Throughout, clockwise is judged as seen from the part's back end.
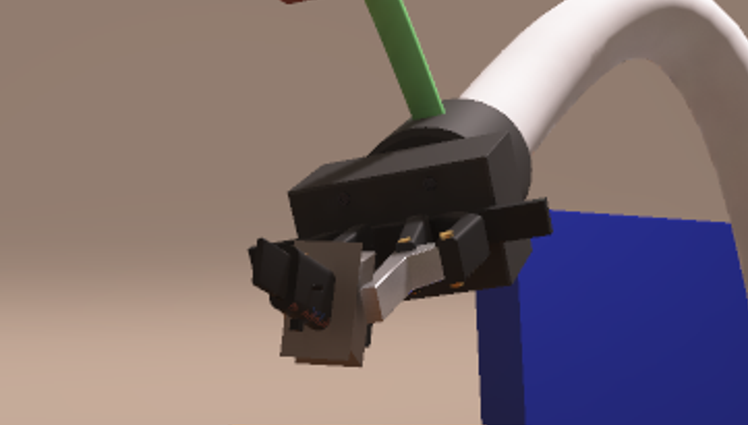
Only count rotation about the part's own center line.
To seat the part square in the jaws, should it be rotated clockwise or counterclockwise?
Clockwise
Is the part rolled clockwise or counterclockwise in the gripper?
Counterclockwise
